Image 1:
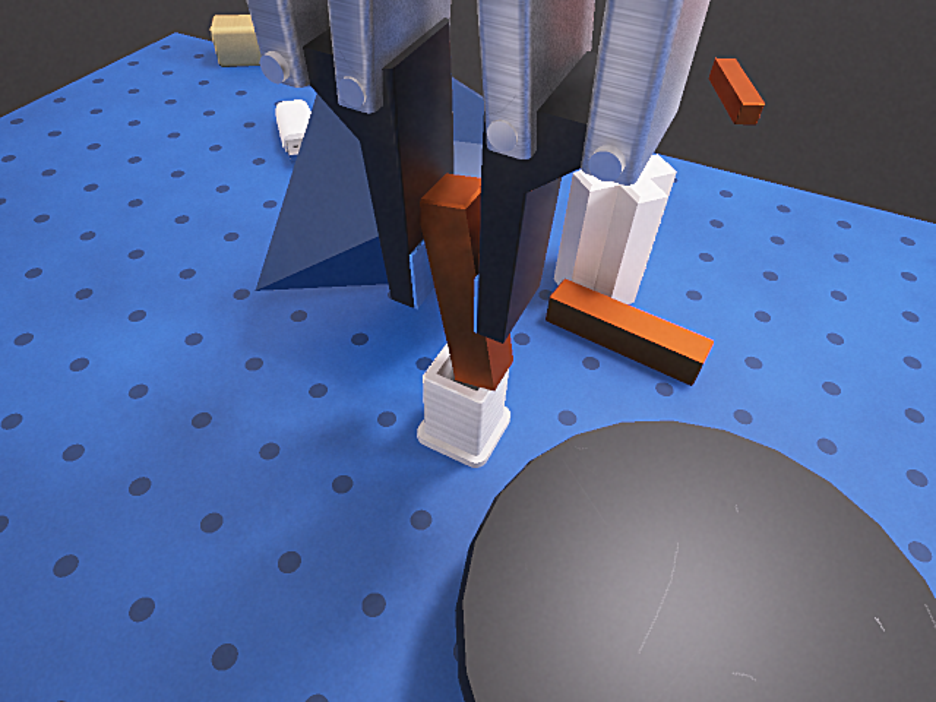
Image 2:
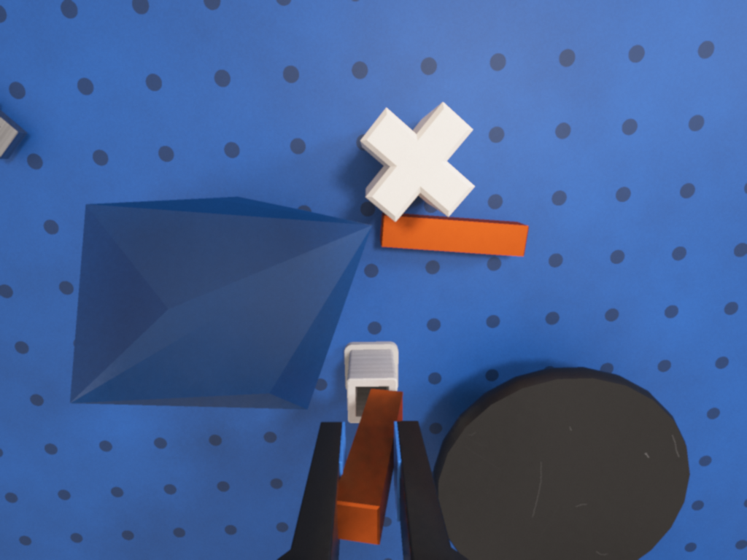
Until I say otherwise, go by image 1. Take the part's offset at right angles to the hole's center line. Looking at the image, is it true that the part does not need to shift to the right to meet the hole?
Yes
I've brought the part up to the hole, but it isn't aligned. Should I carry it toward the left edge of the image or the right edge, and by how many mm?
The left edge, 4.4 mm
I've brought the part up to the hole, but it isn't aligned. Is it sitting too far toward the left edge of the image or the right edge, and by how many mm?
The right edge, 4.4 mm
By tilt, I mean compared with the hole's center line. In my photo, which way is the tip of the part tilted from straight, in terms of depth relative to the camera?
Toward the camera
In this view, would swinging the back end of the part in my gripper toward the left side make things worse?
Yes
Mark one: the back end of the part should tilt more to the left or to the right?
right
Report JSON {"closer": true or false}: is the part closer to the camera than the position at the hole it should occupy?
{"closer": true}
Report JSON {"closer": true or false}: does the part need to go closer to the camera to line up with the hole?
{"closer": false}
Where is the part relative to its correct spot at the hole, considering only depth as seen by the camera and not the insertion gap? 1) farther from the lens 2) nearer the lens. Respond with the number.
2
